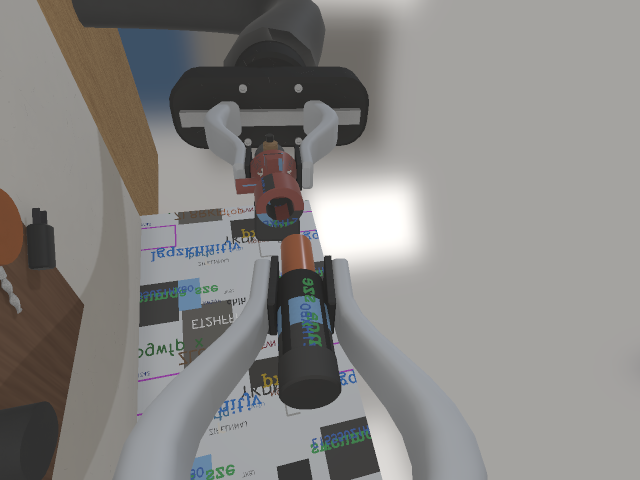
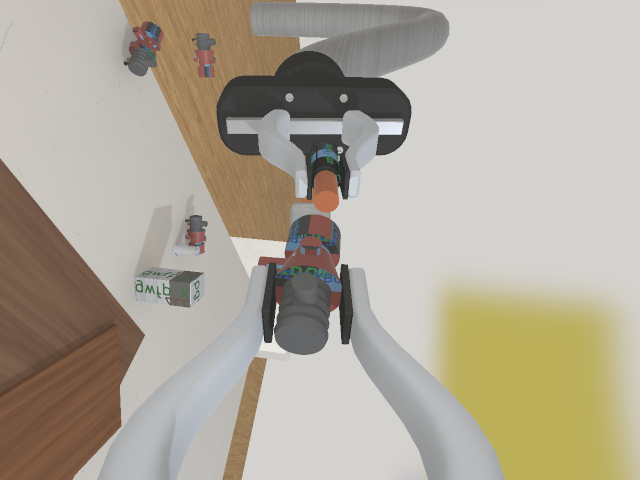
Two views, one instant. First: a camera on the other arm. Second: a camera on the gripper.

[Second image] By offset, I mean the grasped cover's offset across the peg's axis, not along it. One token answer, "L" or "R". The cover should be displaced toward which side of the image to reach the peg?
R
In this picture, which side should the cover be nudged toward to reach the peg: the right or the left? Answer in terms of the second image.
It should be nudged toward the right.
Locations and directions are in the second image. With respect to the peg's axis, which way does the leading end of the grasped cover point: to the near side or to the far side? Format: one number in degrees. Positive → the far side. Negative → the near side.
-1
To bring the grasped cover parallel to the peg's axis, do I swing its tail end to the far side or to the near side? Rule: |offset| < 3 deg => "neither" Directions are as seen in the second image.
neither
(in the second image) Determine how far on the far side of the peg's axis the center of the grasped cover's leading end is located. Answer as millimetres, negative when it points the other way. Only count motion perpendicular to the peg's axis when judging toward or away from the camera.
0.5
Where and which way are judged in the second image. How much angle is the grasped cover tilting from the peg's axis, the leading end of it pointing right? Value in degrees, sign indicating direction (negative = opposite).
5
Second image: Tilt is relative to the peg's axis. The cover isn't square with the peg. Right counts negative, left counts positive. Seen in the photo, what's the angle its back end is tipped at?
5°
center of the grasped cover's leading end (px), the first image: [280, 208]
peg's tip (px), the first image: [296, 246]
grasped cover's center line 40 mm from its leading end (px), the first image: [271, 162]
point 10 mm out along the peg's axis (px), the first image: [294, 229]
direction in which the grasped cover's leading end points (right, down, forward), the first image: [0.18, 0.63, -0.75]
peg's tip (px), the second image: [326, 201]
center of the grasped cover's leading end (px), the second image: [314, 235]
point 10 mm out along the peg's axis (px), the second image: [327, 214]
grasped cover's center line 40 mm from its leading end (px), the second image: [303, 315]
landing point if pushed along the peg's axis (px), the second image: [315, 203]
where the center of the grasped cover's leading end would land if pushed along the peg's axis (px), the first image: [282, 245]
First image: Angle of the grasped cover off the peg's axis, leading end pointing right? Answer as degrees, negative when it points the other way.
5
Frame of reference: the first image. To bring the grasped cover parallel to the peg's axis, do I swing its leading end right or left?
left
